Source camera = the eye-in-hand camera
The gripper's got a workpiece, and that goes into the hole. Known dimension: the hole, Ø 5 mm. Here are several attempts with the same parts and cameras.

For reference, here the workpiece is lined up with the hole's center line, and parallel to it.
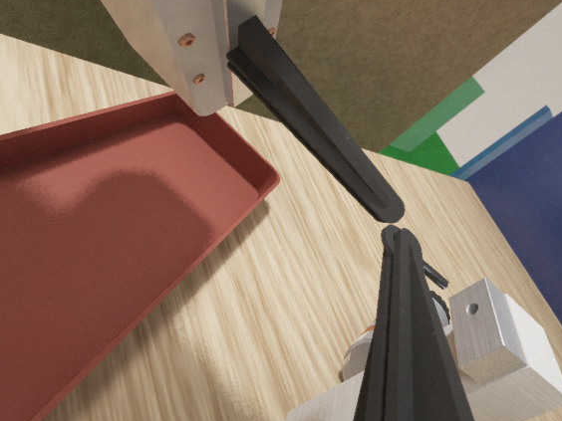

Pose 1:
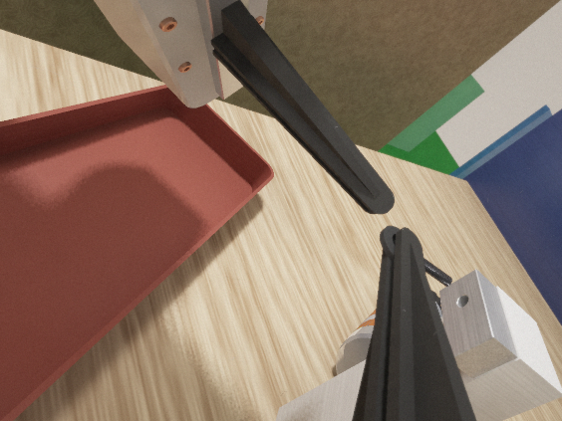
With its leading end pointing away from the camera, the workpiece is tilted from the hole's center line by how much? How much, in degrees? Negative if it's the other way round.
-1.6

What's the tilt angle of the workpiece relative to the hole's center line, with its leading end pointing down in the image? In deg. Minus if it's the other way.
-4.4
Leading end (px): (448, 281)
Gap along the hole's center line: 12 mm

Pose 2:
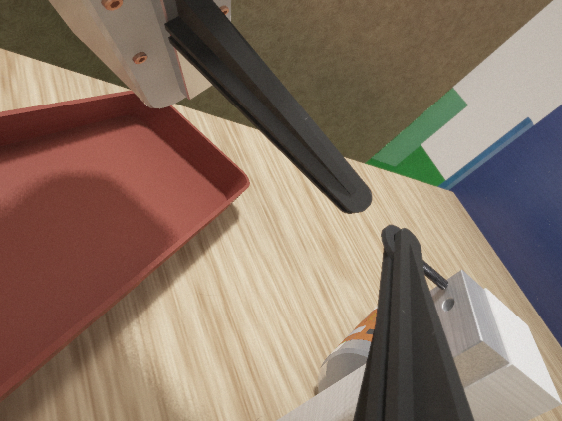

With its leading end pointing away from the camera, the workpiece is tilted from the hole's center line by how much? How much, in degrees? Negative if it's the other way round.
0.3
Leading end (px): (444, 285)
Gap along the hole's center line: 1 mm

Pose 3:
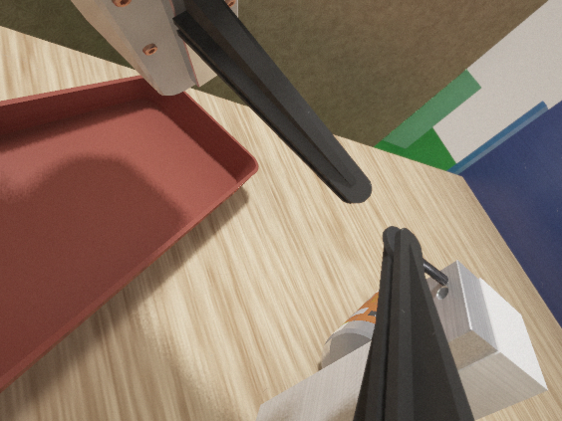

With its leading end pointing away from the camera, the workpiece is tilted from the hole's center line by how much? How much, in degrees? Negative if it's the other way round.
4.8

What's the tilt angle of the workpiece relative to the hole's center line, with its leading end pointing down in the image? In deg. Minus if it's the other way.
-2.5
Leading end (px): (444, 280)
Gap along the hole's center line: 0 mm

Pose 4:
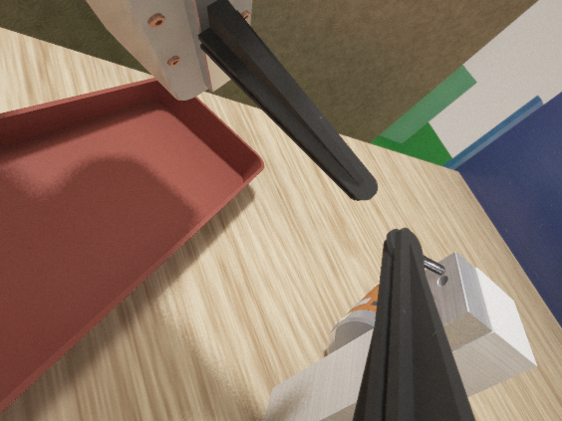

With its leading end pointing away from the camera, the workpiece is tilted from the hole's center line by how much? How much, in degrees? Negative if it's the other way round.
17.6

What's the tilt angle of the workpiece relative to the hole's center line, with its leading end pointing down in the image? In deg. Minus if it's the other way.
-7.2
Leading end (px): (441, 270)
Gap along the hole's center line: 6 mm
